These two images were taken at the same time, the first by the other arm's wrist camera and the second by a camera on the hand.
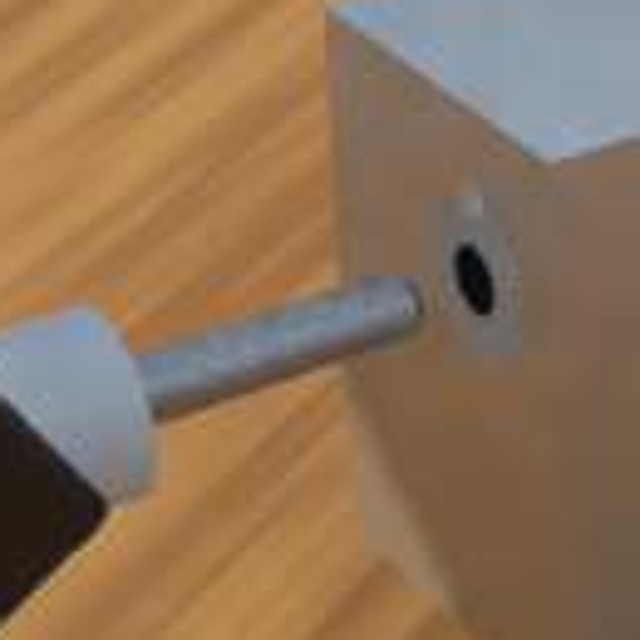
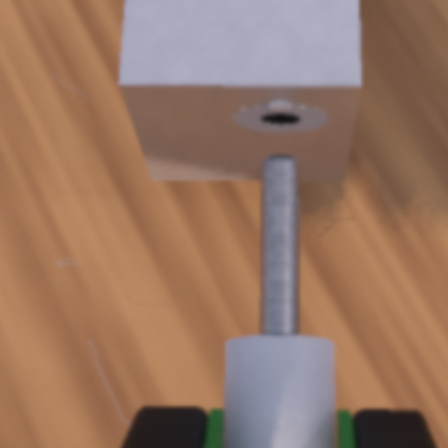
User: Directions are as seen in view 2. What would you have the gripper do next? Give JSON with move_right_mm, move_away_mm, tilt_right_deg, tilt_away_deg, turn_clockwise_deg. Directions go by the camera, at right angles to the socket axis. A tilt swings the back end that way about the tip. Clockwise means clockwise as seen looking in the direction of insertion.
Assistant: {"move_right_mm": 0.0, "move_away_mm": 0.1, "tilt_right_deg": 0, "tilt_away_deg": 0, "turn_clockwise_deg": 0}
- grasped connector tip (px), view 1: [409, 300]
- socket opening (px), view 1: [474, 280]
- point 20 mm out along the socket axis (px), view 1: [148, 388]
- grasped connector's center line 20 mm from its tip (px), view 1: [74, 414]
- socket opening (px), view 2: [280, 118]
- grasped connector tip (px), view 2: [280, 158]
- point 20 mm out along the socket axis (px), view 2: [279, 318]
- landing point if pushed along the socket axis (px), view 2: [280, 118]
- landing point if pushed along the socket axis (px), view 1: [474, 279]
